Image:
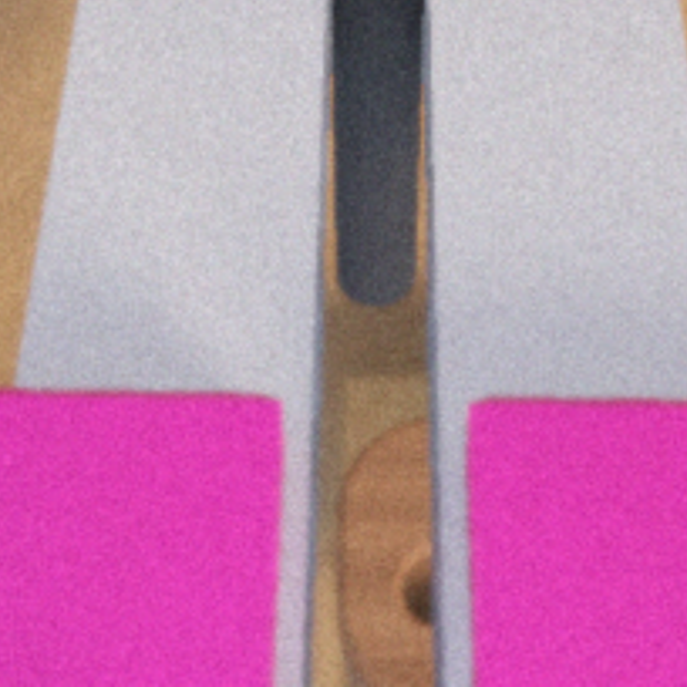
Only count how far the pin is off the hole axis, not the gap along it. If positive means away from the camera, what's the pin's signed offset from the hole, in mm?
-3 mm

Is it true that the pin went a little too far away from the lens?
No

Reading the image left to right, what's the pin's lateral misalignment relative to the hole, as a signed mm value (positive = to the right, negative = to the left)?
-1 mm

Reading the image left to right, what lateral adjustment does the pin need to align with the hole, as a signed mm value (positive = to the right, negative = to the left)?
+1 mm

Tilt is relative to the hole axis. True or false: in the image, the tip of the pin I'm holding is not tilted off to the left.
False
